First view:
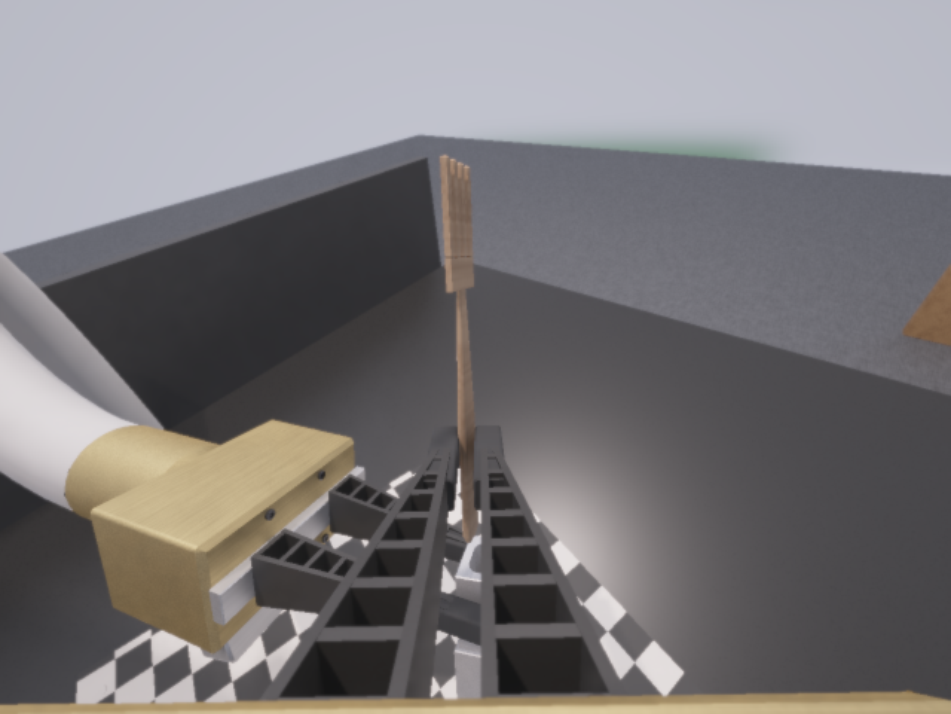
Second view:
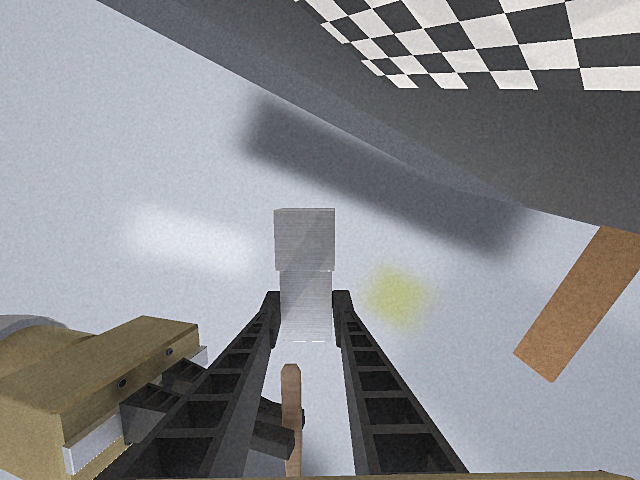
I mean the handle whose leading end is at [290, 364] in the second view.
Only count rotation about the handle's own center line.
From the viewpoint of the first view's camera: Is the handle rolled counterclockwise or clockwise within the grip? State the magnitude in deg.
clockwise, 20 degrees
